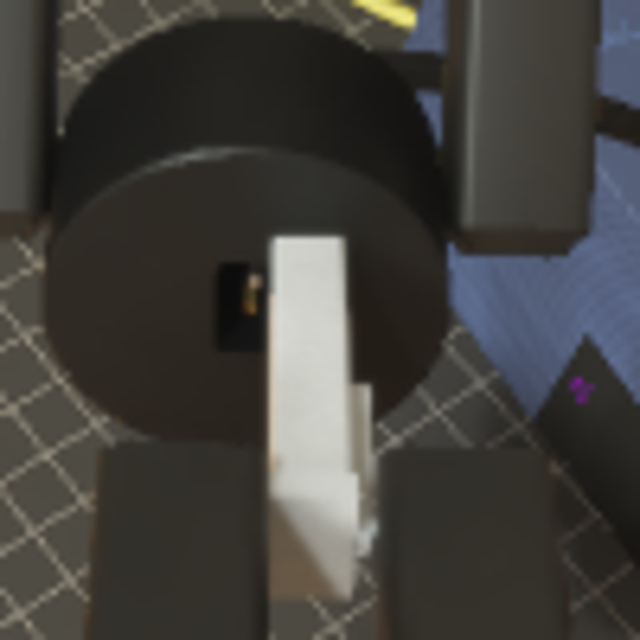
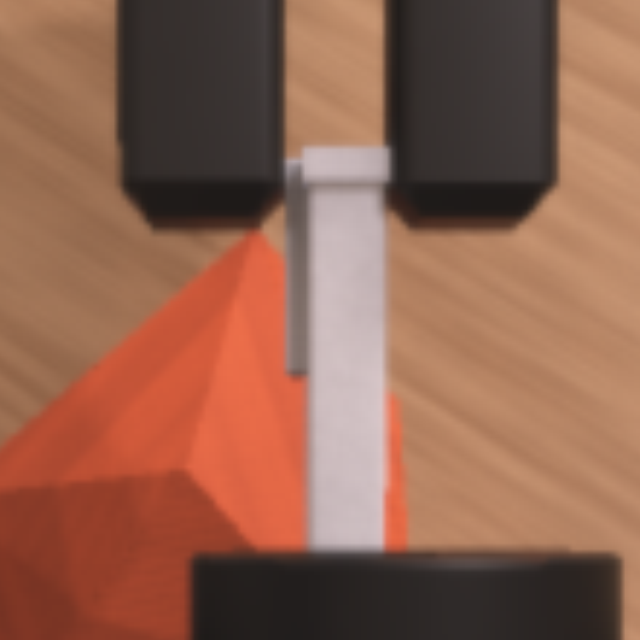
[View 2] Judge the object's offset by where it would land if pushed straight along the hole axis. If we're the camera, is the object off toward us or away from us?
toward us
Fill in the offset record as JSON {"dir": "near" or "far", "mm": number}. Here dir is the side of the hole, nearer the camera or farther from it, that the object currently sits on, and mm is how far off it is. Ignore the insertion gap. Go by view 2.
{"dir": "near", "mm": 3.3}
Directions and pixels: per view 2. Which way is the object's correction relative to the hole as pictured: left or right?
Right
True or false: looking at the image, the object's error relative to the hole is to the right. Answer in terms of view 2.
False
